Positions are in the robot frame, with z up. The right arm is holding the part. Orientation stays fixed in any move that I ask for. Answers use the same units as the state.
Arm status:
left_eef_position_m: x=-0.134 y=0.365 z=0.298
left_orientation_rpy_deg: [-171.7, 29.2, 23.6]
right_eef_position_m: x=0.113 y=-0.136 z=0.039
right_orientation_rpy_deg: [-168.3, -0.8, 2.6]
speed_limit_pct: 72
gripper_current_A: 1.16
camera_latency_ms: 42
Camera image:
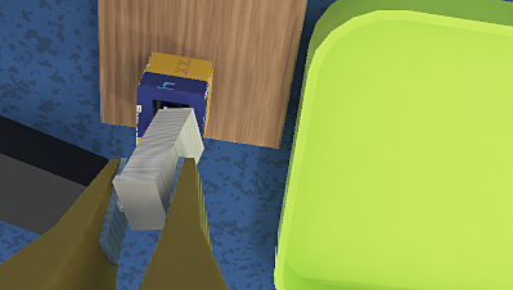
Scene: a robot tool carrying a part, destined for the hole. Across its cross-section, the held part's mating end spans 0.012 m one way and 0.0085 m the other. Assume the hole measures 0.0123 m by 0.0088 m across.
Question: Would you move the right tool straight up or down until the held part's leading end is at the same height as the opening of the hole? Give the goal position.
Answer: x=0.113 y=-0.136 z=0.037

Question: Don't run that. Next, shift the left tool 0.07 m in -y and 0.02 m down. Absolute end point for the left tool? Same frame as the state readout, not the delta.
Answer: x=-0.134 y=0.295 z=0.278
